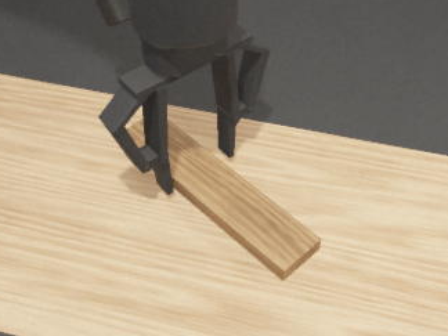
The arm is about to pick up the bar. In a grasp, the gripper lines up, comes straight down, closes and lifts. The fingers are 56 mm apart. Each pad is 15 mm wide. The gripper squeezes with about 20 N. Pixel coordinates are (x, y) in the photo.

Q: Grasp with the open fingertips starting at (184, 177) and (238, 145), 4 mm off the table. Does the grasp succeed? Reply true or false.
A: false
